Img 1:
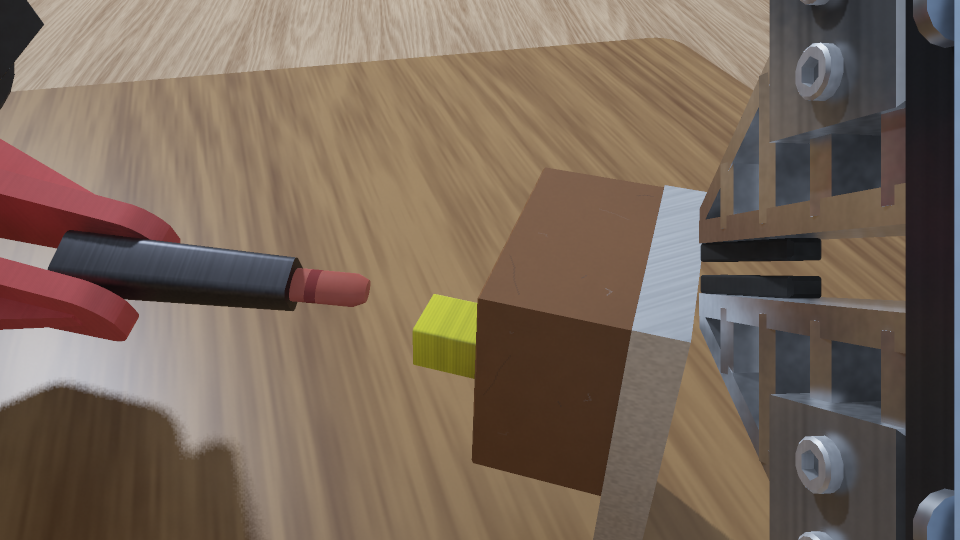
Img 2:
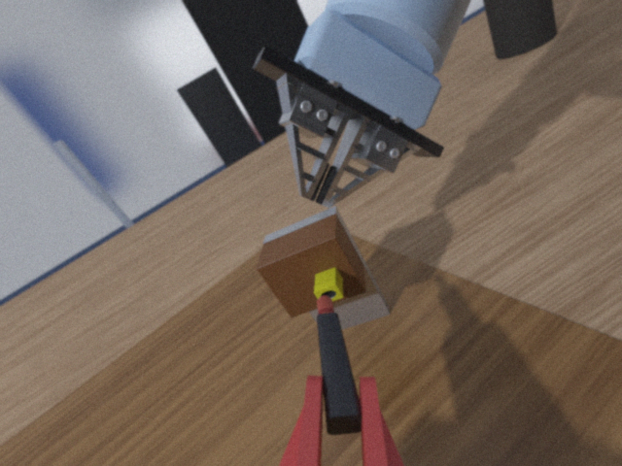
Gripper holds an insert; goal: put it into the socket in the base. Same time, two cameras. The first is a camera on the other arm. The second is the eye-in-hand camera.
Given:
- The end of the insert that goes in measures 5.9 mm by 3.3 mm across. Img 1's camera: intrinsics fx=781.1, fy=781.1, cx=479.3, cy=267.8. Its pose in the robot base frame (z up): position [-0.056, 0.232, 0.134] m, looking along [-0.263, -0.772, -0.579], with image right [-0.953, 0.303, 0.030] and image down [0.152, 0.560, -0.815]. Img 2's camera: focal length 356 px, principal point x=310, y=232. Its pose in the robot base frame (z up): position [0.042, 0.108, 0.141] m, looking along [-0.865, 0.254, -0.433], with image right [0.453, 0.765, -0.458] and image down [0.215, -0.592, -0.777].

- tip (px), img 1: x=367, y=291
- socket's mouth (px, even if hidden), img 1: x=424, y=328
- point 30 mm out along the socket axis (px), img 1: x=260, y=292
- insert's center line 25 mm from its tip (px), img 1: x=220, y=277
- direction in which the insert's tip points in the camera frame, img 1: [0.99, 0.09, -0.13]
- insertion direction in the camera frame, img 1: [0.96, 0.19, -0.22]
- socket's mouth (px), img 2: x=328, y=295
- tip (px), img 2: x=323, y=297
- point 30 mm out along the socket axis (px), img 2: x=326, y=351
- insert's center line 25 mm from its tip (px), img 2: x=332, y=346
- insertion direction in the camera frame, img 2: [0.06, -0.51, 0.86]
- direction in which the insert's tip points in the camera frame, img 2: [-0.08, -0.48, 0.87]
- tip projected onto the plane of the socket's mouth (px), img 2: x=324, y=283
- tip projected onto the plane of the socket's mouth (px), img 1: x=420, y=302
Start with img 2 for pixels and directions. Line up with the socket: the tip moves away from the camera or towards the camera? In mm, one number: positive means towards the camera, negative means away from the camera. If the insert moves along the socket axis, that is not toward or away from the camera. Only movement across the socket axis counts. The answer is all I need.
-6.2
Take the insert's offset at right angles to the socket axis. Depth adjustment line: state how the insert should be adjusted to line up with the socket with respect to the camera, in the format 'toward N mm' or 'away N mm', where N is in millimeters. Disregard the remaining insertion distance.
away 6.2 mm
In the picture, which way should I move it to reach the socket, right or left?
right
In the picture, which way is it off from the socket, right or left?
left
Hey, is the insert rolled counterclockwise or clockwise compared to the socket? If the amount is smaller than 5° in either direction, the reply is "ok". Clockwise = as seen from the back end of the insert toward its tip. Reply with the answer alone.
clockwise
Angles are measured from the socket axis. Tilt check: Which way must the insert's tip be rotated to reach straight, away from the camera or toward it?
The tip must be rotated 2° toward the camera.
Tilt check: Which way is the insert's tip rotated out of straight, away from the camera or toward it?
The tip is rotated 2° away from the camera.
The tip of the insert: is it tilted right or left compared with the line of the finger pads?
left
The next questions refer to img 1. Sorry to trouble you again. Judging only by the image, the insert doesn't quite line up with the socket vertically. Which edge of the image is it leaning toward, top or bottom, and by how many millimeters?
Top, 4.0 mm
